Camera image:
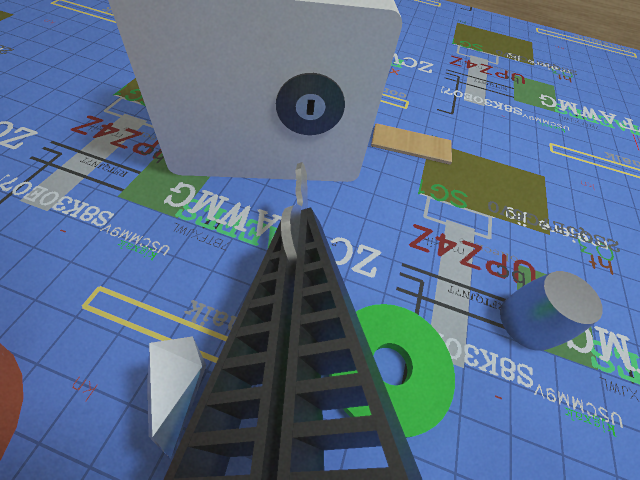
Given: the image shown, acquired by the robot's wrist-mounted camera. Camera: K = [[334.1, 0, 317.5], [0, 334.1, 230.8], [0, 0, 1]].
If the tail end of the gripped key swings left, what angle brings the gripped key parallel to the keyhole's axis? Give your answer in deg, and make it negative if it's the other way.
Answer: 0
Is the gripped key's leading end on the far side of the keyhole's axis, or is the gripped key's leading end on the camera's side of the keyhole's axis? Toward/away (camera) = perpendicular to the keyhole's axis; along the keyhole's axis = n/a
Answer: far side
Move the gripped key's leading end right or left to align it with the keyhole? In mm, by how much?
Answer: 5 mm right
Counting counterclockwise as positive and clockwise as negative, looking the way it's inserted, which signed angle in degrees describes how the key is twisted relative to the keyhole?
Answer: 29°
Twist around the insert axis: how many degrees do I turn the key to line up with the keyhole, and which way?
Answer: 29°, clockwise
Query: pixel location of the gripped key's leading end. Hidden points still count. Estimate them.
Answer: (300, 164)
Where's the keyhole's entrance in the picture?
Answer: (310, 107)
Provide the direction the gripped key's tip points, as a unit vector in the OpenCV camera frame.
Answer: [-0.04, -0.83, 0.56]
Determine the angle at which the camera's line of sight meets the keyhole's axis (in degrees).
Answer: 35
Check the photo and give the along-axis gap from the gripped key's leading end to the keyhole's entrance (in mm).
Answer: 22
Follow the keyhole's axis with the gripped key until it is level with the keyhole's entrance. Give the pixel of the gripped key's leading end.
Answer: (299, 131)
